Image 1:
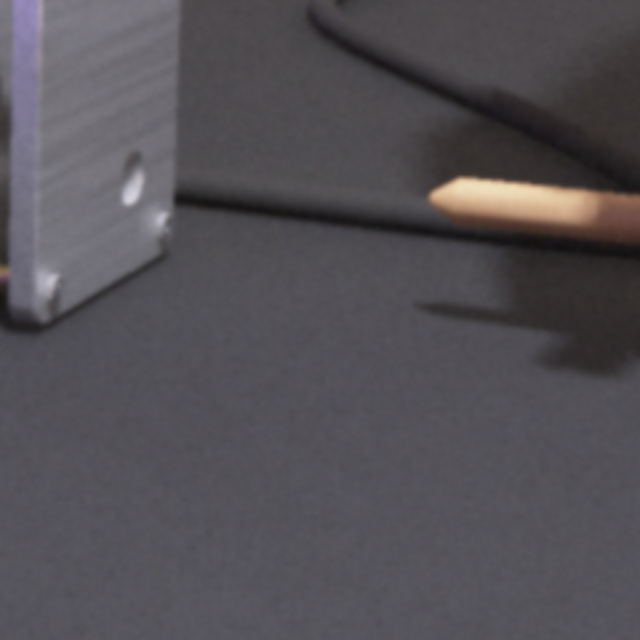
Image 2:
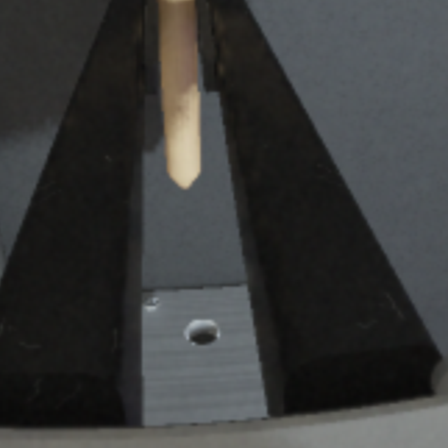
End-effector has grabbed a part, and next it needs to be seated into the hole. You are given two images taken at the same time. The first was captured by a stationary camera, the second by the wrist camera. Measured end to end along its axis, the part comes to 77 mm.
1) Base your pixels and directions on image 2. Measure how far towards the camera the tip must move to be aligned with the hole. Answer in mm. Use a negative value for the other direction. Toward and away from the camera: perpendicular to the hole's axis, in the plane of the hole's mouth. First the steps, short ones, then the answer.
Image 2: tip at (184, 184), hole at (202, 331)
Image 1: tip at (432, 199), hole at (132, 176)
Let g be the gap along the axis, d the offset away from image 2's camera, and s the offset to the right in image 2
s ≈ -1.7 mm
In image 2 it looks 31.6 mm out along the axis: 0.67 g + 0.74 d = 31.6
In image 1 it looks -2.3 mm across the axis (down is positive): 0.97 d + 0.25 s = -2.3
Solving: g = 49.3 mm, d = -1.9 mm
Final answer: -1.9
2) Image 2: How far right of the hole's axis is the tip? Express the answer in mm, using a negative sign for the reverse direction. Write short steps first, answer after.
Tip at (184, 184), hole at (202, 331)
Gap along the axis ≈ 49.2 mm
Pushed straight in, it lands at (196, 337)
Its miss has a component of 7.0 px left
Scale that way ≈ 4.0 px/mm
Offset = 7.0 / 4.0 = 1.8 mm
Final answer: -1.8
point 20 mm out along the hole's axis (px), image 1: (249, 191)
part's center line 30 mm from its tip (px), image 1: (625, 219)
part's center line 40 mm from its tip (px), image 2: (177, 17)
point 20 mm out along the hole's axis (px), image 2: (198, 276)
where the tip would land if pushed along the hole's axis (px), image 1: (137, 162)
